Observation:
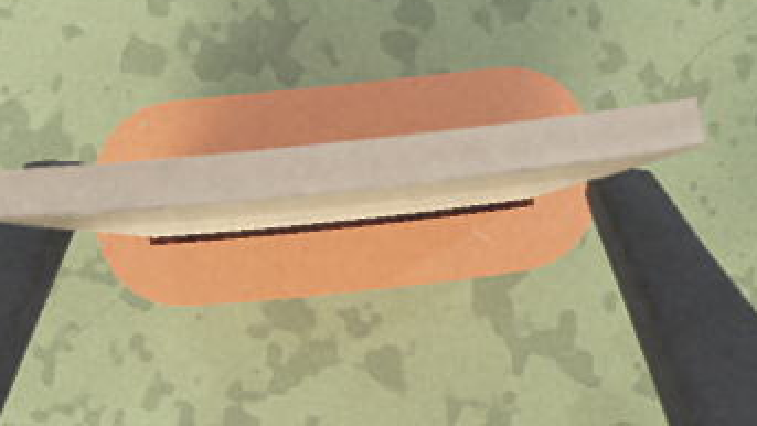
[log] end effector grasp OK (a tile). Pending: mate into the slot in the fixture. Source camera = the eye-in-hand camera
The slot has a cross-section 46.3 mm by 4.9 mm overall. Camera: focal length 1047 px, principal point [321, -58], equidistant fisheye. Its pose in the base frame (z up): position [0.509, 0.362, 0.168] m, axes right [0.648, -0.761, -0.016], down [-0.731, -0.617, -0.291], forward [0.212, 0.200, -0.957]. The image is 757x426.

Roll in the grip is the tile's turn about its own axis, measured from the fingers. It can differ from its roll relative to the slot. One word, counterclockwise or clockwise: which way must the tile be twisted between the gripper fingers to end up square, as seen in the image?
clockwise
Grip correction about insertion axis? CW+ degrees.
+7°
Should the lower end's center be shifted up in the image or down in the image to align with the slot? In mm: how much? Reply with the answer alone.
0 mm
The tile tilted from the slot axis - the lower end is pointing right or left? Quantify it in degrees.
0 deg
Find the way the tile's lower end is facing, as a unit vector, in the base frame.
[0.00, 0.00, -1.00]
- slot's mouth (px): [340, 208]
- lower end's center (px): [340, 207]
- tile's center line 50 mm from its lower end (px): [343, 180]
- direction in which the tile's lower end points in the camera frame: [0.01, 0.29, 0.96]
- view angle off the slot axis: 2 deg
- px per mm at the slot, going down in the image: 8.3
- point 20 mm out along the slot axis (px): [341, 200]
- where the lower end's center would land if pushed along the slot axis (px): [340, 208]
